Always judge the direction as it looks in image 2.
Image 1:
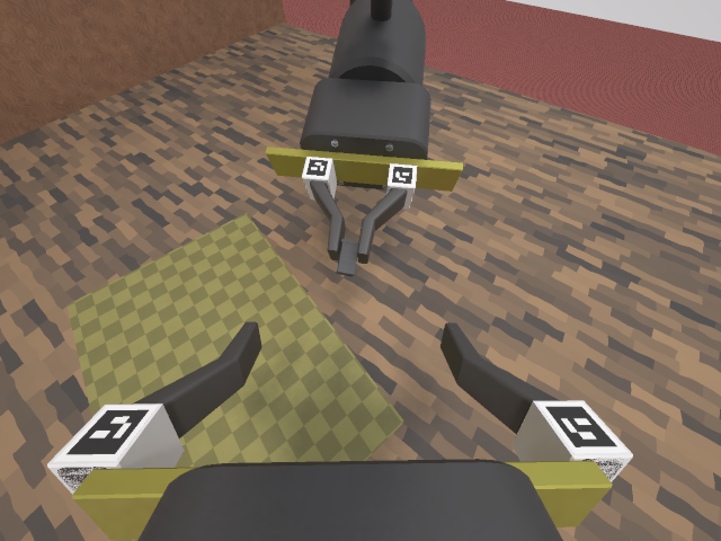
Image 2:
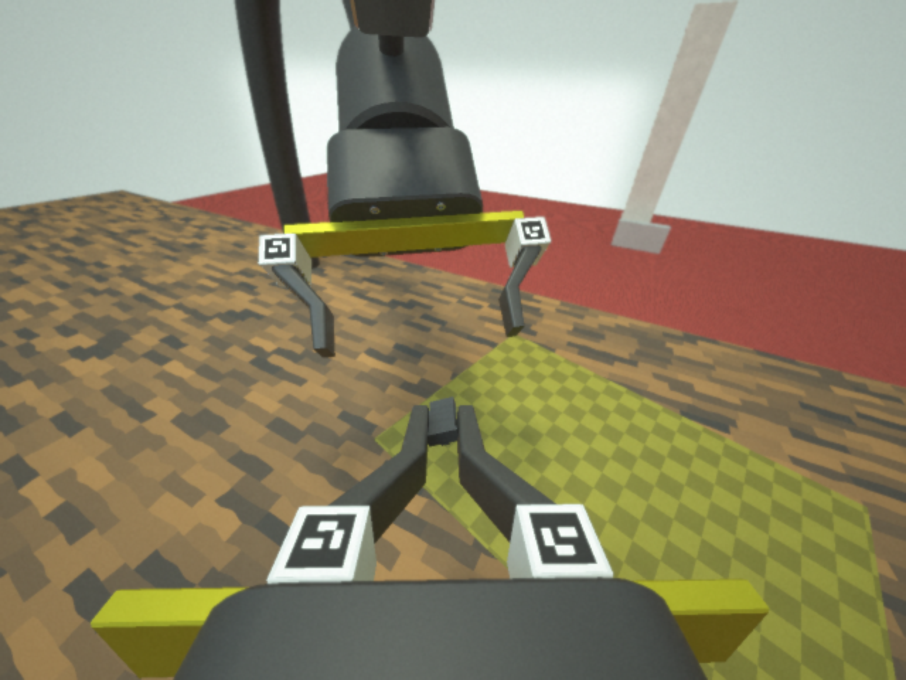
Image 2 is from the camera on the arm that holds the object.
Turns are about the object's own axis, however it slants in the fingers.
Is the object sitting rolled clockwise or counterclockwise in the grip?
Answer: Counterclockwise
